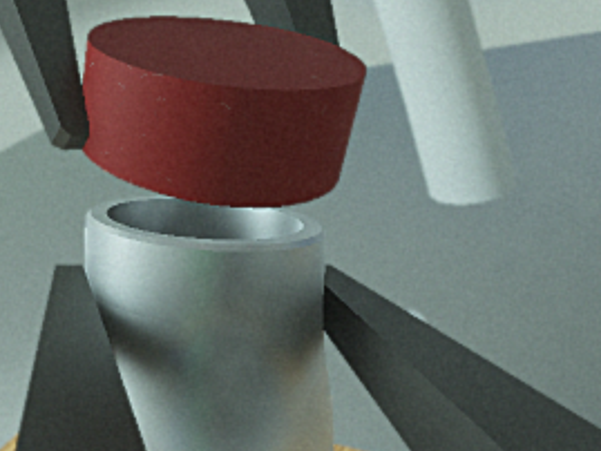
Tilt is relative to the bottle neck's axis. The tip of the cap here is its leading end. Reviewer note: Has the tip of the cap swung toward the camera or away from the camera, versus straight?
The tip has swung 15° away from the camera.

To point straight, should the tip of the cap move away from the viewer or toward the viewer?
toward

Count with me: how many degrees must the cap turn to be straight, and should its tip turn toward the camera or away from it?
15 degrees, toward the camera.

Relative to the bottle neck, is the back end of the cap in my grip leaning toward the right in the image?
Yes

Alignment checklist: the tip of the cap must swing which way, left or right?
right

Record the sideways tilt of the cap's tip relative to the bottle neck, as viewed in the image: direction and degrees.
Left, 7°
